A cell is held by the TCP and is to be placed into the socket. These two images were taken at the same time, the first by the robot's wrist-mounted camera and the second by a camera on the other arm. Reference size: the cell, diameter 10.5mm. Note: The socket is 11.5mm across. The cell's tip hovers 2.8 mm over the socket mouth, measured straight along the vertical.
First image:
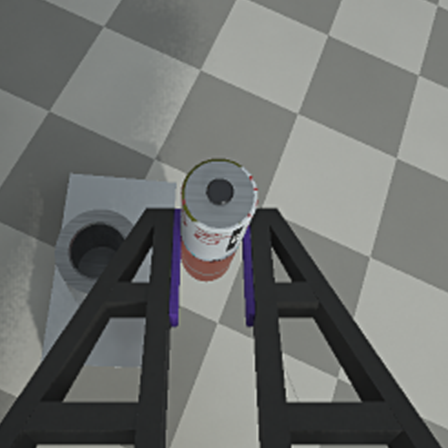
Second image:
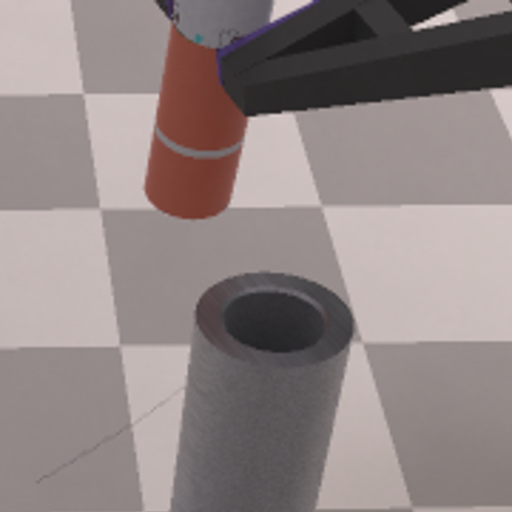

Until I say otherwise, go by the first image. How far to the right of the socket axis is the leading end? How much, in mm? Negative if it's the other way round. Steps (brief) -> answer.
Leading end at (206, 256), socket at (98, 250)
Gap along the axis ≈ 2.8 mm
Pushed straight in, it lands at (204, 258)
Its miss has a component of 105.8 px right
Scale that way ≈ 4.72 px/mm
Offset = 105.8 / 4.72 = 22.4 mm
Final answer: 22.4
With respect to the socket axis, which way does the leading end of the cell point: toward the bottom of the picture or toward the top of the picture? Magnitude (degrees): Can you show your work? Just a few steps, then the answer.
Leading end at (206, 256)
30 mm back along its center line: (214, 220)
If it were straight, that would be at (235, 220)
The difference has a component of 0.1 px toward the top of the picture
At about 6.16 px/mm, that's 0.1 / 6.16 = 0.0 mm
Its rear end leans asin(0.0 / 30) = 0° that way
Final answer: 0°
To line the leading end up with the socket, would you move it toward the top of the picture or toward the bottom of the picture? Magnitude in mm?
up, 1.1 mm
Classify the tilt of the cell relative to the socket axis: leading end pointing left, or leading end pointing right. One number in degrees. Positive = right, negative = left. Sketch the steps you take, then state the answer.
Leading end at (206, 256)
30 mm back along its center line: (214, 220)
If it were straight, that would be at (235, 220)
The difference has a component of 21.6 px left
At about 6.18 px/mm, that's 21.6 / 6.18 = 3.5 mm
Its rear end leans asin(3.5 / 30) = 7° that way, so its leading end points right
Final answer: 7
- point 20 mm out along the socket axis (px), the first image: (95, 227)
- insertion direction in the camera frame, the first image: [-0.16, 0.41, 0.90]
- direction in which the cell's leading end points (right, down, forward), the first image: [-0.05, 0.42, 0.91]
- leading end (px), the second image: (187, 193)
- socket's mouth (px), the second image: (274, 318)
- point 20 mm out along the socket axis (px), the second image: (301, 159)
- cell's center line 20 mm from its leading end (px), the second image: (216, 44)
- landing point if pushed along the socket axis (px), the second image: (185, 213)
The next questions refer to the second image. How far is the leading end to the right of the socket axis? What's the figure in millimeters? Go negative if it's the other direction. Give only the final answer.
-11.9
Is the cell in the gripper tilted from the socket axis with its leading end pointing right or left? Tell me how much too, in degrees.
left, 4°
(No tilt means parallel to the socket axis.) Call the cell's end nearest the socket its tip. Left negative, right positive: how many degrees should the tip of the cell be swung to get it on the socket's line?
4°
